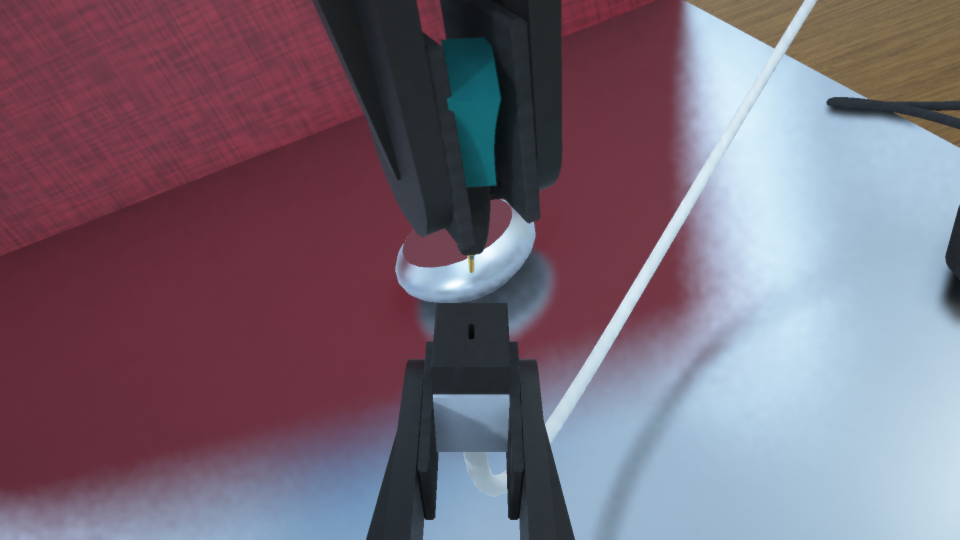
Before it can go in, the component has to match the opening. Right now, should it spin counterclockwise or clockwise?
clockwise

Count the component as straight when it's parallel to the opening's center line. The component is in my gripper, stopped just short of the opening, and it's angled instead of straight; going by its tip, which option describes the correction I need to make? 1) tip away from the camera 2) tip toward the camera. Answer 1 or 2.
2

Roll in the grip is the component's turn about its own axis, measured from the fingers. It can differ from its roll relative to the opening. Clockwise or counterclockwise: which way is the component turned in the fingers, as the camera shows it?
clockwise
